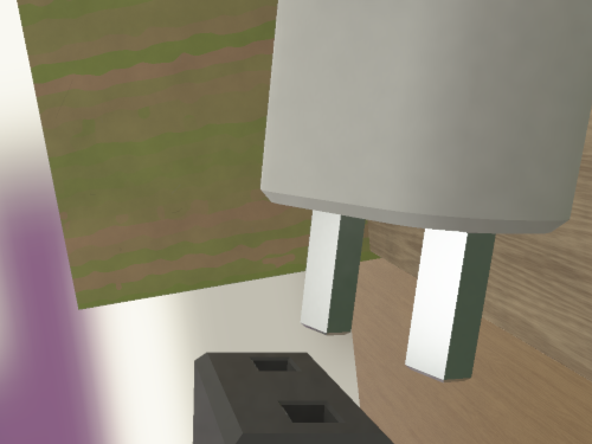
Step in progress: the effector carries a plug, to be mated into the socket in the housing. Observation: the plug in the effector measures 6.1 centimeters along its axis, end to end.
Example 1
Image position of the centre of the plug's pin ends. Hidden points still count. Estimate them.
[375, 350]

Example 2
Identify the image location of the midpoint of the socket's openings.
[290, 385]

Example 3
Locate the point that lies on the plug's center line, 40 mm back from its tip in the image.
[421, 13]

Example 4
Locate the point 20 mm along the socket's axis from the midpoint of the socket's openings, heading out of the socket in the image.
[298, 225]

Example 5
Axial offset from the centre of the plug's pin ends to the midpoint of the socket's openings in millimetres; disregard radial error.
4.1 mm

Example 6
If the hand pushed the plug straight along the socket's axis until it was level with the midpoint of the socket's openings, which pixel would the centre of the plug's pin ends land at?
[373, 381]

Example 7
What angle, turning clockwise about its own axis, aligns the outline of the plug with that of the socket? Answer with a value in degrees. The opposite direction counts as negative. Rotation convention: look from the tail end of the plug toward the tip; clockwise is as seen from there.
21.5

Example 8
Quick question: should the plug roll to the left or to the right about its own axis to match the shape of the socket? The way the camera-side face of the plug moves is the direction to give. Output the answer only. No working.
Left

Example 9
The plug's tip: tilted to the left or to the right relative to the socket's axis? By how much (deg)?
Left, 3.3 degrees

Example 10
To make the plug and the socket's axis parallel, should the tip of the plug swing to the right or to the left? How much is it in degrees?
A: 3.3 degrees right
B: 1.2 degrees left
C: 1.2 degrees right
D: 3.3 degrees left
A

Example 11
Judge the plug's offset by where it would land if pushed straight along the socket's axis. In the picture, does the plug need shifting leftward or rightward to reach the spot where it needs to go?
It needs shifting leftward.

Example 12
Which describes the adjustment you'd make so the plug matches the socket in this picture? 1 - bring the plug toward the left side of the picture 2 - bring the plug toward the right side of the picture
1

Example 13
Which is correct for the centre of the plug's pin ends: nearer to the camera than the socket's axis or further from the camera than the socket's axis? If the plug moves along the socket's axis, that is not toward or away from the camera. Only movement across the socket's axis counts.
Further

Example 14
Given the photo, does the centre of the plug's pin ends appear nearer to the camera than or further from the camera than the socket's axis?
Further
